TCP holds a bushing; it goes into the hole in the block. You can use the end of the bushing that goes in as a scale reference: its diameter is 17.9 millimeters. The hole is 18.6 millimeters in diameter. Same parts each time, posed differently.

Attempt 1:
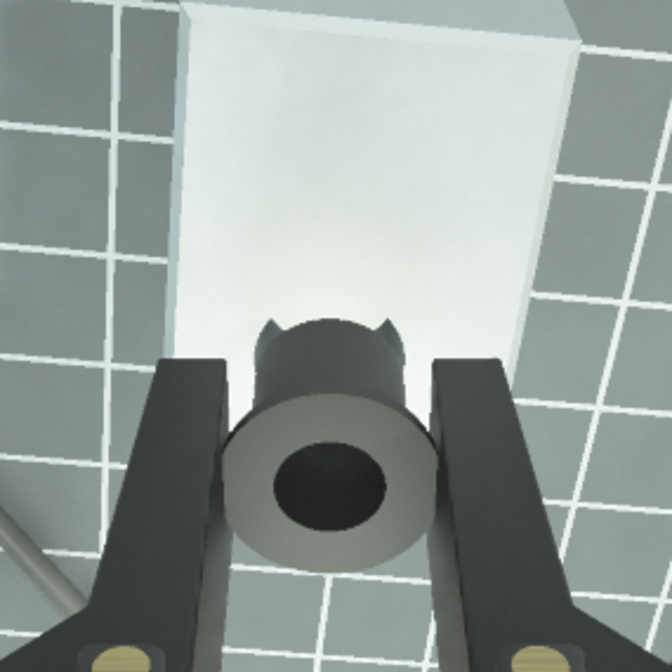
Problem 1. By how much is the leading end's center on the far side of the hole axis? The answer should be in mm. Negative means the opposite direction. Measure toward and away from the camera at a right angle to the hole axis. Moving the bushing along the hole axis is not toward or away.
0.0

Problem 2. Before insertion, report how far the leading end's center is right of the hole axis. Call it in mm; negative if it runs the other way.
0.0

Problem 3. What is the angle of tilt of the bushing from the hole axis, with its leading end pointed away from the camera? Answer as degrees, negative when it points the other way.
0

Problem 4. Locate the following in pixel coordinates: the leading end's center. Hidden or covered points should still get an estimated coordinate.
(329,382)

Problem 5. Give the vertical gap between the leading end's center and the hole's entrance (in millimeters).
4.9

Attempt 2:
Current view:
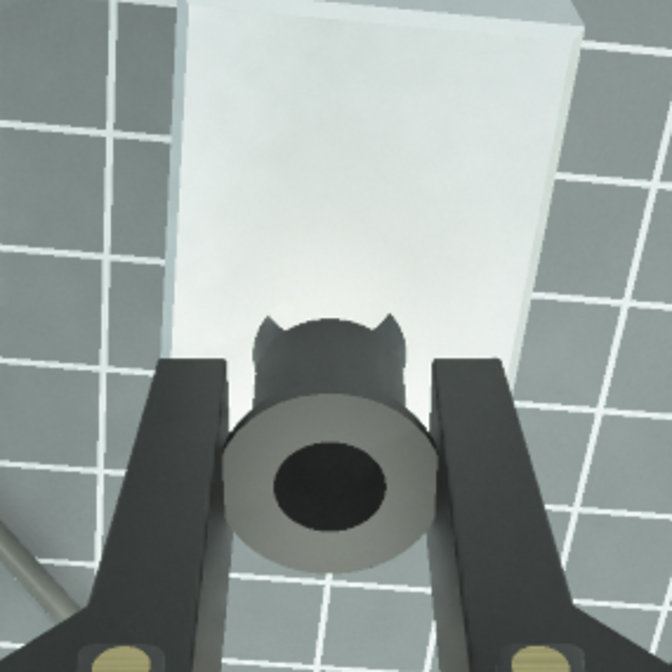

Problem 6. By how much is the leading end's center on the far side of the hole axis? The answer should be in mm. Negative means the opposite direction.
+2.0

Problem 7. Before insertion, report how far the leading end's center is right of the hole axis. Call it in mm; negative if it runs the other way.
-0.1

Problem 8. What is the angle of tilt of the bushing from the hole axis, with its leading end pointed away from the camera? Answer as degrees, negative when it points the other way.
-1

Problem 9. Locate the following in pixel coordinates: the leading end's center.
(329,382)

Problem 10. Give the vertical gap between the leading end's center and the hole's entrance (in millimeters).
2.9
